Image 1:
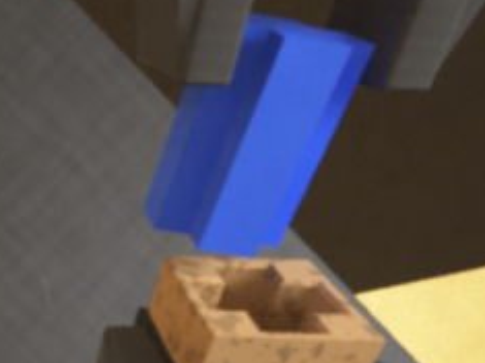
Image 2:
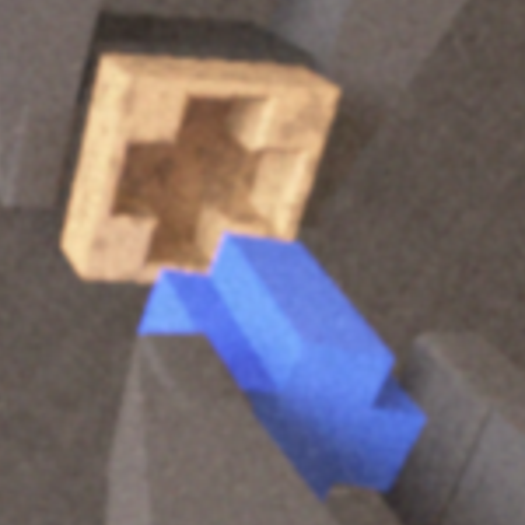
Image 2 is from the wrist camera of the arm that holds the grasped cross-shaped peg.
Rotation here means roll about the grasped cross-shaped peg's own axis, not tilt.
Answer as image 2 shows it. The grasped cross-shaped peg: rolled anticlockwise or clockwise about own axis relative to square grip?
clockwise
